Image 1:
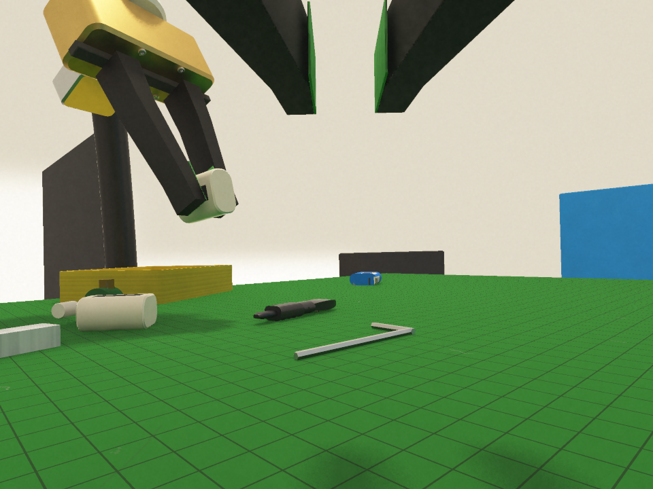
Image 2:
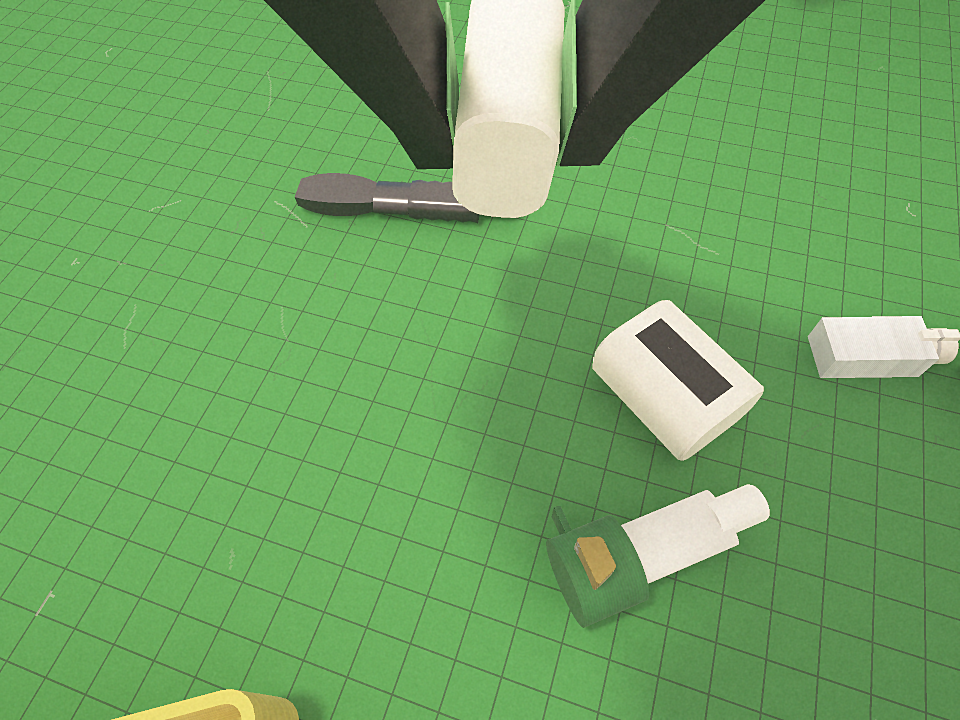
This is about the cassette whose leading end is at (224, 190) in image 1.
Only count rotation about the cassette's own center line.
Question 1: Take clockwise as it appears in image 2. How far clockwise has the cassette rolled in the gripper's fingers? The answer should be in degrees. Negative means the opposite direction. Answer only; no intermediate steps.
5

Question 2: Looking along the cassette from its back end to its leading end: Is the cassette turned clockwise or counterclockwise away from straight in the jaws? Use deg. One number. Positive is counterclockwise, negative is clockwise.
-5

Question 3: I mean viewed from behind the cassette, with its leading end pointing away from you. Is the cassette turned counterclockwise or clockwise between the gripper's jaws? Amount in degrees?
clockwise, 5°
